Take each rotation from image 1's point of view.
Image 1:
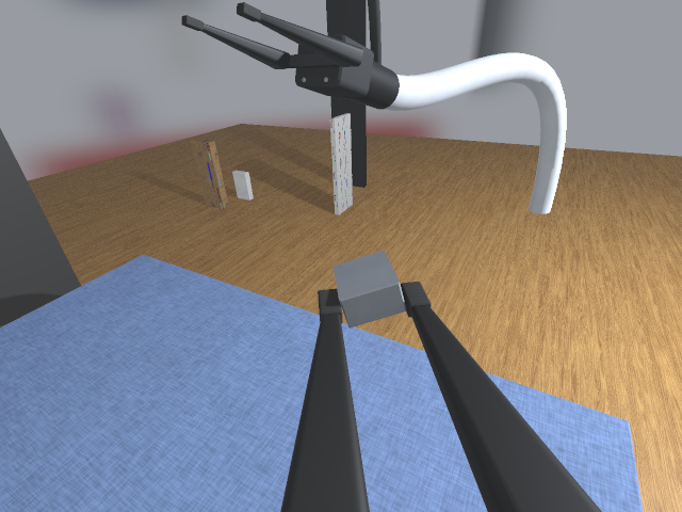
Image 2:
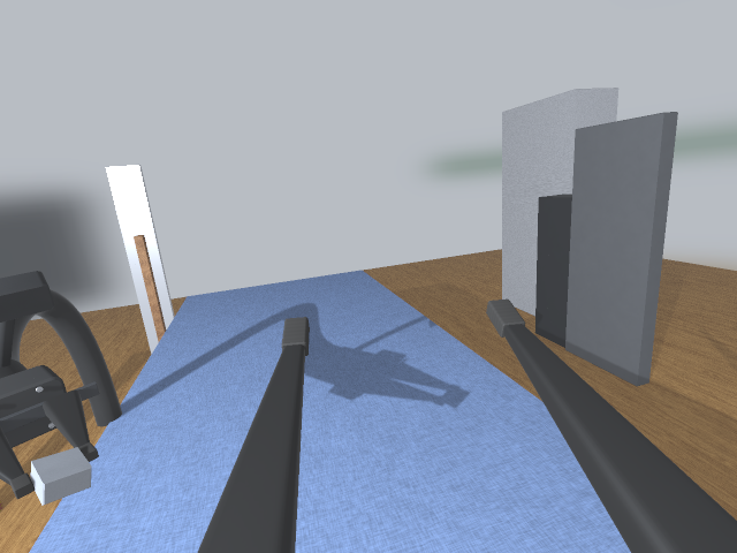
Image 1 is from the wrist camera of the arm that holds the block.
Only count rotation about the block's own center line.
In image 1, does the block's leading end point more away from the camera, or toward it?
Away
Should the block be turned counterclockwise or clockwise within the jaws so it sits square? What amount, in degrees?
Clockwise, 14°
